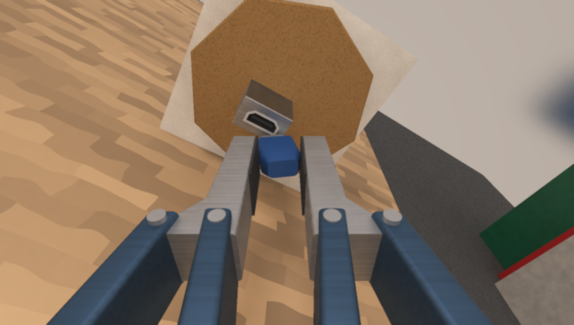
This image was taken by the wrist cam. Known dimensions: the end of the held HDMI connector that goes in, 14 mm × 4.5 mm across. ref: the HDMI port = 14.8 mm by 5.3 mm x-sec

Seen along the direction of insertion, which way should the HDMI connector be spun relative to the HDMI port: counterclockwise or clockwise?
It should be spun clockwise.
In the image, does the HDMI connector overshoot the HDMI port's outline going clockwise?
No.
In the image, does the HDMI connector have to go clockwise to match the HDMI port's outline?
Yes.
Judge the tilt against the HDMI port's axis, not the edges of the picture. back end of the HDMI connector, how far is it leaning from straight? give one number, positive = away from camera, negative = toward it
-8°
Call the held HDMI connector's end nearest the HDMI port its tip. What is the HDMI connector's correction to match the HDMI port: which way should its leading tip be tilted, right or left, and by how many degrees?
Right, 9 degrees
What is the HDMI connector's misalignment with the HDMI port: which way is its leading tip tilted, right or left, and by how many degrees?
Left, 9 degrees
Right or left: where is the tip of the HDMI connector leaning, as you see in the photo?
left
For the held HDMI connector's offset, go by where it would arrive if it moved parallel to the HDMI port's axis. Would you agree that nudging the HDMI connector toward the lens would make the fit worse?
No
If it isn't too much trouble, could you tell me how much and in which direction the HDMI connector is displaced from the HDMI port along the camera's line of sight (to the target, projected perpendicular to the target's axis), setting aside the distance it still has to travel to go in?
7 mm away from the camera
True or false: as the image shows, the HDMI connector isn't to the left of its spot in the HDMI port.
True
